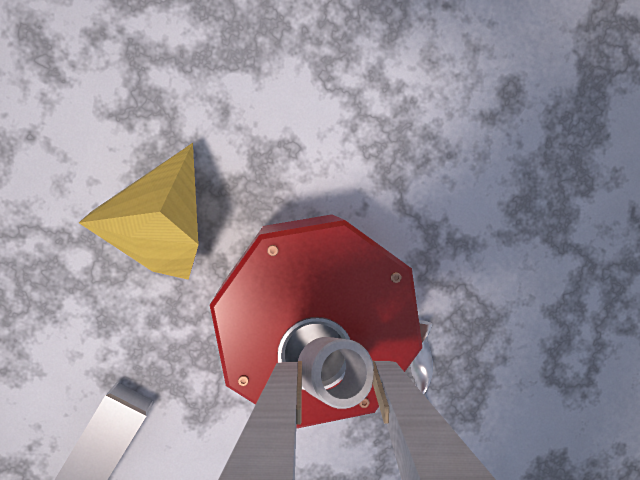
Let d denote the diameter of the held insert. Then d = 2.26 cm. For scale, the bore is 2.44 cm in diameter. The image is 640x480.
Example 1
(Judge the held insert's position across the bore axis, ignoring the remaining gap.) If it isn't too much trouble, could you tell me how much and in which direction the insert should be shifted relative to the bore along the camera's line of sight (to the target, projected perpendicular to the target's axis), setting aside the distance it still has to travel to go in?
3 mm toward the camera
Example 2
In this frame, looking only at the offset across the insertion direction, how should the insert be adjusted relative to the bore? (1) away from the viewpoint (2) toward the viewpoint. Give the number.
2
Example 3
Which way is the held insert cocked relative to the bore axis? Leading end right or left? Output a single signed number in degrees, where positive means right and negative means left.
-15
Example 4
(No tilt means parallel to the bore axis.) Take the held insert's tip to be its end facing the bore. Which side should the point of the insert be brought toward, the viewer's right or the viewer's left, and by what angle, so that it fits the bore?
The viewer's right, 15°
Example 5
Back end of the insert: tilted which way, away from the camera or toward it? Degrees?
Toward the camera, 13°
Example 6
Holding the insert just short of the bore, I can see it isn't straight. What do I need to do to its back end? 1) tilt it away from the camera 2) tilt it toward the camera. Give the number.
1
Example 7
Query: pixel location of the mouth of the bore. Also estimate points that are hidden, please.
(315, 354)
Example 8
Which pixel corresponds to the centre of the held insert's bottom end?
(325, 367)
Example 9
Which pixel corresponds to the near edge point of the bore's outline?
(308, 326)
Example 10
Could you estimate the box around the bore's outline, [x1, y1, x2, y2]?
[285, 325, 346, 384]
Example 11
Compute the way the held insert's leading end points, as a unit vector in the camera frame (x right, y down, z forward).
[-0.29, 0.17, 0.94]
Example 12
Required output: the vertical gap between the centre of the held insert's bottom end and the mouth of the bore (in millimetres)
7 mm
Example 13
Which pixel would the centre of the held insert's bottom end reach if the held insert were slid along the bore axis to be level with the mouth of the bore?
(323, 360)
